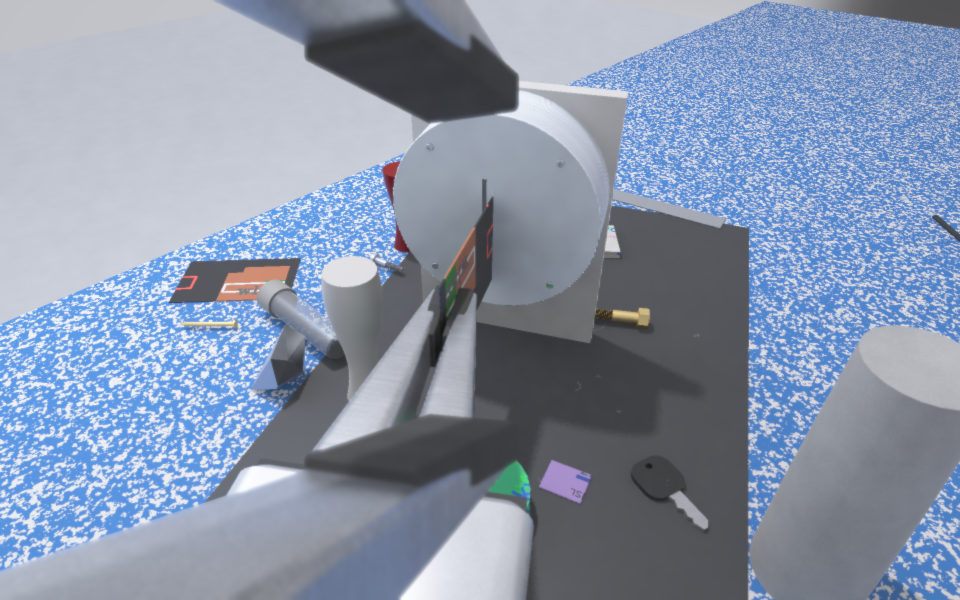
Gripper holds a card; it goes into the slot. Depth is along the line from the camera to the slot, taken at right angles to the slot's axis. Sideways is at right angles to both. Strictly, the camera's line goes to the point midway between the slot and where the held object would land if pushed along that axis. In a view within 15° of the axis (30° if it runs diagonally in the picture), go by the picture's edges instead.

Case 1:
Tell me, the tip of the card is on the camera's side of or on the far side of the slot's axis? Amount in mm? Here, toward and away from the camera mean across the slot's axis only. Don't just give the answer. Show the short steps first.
Tip at (492, 239), slot at (484, 225)
Gap along the axis ≈ 0.1 mm
Pushed straight in, it lands at (492, 239)
Its miss has a component of 8.6 px away from the camera
Scale that way ≈ 1.5 px/mm
Offset = 8.6 / 1.5 = 5.7 mm
Answer: 5.7 mm to the far side

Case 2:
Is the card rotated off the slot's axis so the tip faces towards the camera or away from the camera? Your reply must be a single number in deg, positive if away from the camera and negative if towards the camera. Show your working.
Tip at (492, 239)
50 mm back along its center line: (465, 290)
If it were straight, that would be at (465, 290)
The difference has a component of 0.0 px away from the camera
At about 1.56 px/mm, that's 0.0 / 1.56 = 0.0 mm
Its tail end leans asin(0.0 / 50) = 0° that way
Answer: 0
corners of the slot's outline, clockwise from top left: (482, 178), (486, 179), (485, 267), (481, 267)
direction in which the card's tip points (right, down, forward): [0.28, -0.58, 0.77]
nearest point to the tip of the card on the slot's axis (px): (483, 225)
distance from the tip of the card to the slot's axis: 9.6 mm
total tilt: 0 degrees
